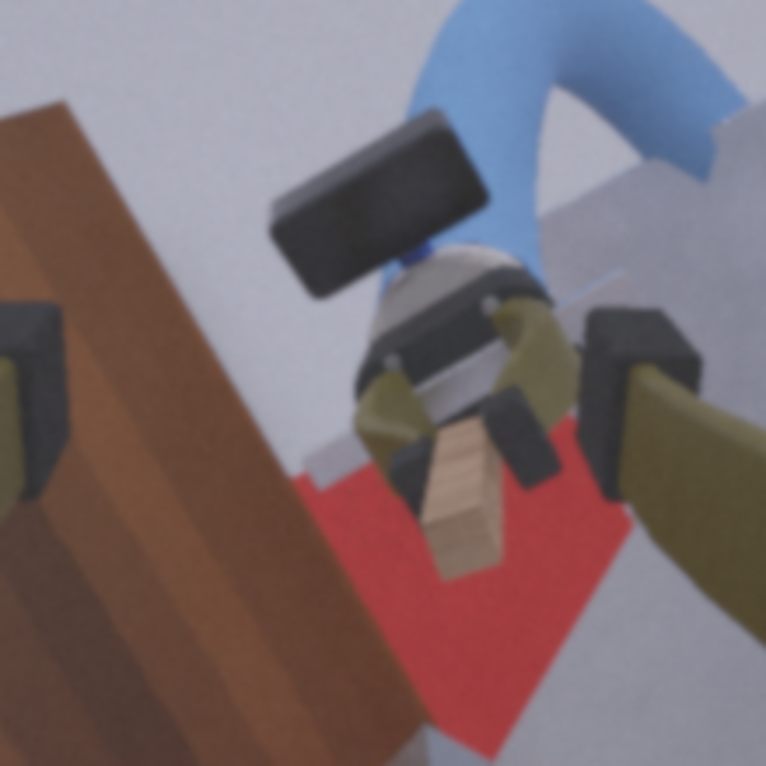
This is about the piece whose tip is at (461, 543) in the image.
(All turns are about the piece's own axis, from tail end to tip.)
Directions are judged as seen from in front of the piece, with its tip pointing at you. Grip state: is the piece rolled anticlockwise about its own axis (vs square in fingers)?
no
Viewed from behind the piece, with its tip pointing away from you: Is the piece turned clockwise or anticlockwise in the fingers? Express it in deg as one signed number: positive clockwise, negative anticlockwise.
-11.0
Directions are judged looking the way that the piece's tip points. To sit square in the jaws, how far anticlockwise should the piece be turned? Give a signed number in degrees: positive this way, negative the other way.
-11.0
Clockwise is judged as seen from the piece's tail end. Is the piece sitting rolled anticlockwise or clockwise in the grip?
anticlockwise
